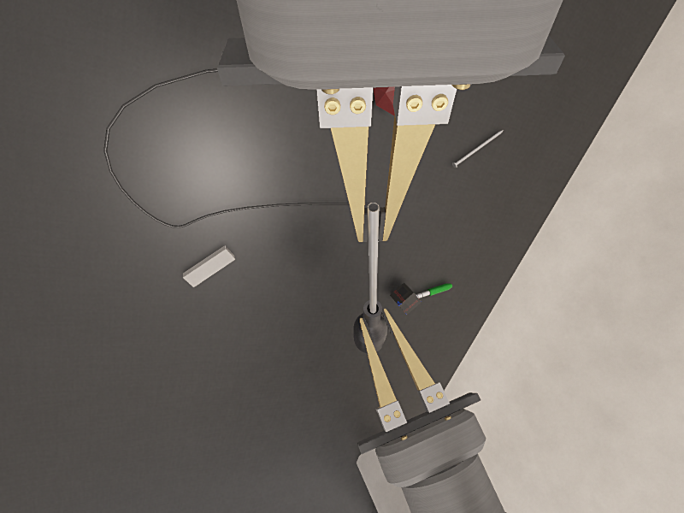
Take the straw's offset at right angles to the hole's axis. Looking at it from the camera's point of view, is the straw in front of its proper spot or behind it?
front
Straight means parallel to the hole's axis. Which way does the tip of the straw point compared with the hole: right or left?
Right
